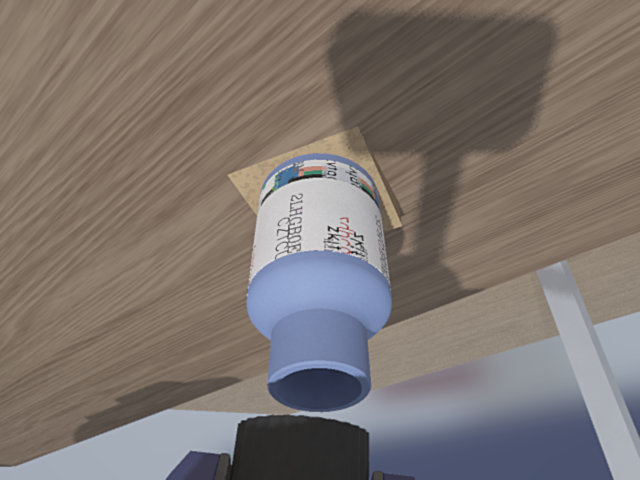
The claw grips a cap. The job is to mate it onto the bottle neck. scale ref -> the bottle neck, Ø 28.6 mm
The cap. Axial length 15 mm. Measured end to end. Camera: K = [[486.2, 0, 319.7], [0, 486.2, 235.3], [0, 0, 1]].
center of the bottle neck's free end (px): (319, 389)
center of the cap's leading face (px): (303, 431)
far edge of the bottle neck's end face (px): (318, 412)
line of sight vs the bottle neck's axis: 63°
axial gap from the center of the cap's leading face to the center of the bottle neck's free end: 12.3 mm
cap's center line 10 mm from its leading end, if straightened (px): (302, 472)
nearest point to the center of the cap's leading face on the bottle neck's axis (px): (319, 434)
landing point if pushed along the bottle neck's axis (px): (304, 386)
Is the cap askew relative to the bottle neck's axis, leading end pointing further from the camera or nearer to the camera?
nearer
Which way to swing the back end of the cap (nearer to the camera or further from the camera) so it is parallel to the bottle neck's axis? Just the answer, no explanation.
nearer
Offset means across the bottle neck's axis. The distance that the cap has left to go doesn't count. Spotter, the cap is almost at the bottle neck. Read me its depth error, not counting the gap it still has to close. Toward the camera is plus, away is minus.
+1.9 mm
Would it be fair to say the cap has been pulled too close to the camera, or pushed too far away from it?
pulled
